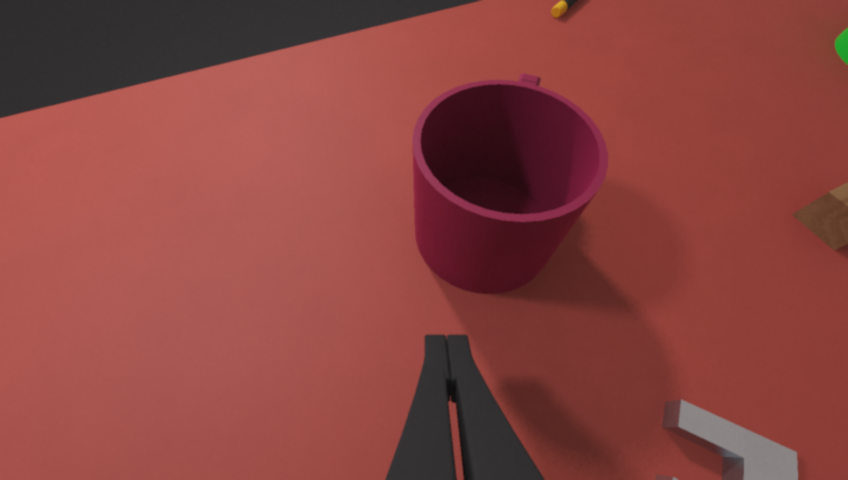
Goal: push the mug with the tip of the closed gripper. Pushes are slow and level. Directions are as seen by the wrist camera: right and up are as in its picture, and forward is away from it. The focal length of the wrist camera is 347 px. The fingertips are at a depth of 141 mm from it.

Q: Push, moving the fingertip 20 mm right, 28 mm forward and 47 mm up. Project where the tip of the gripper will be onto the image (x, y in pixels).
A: (482, 230)

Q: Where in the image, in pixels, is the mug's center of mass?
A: (493, 193)

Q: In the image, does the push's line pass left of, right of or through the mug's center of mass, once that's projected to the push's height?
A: Through it

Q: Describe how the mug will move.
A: It slides along with almost no turn.

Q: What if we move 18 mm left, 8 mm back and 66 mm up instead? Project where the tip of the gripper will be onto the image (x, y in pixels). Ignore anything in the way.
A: (399, 177)

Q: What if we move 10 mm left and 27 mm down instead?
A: (420, 411)

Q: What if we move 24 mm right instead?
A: (504, 345)

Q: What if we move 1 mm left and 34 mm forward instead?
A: (440, 324)

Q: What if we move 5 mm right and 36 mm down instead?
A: (458, 433)

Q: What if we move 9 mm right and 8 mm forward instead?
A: (466, 339)
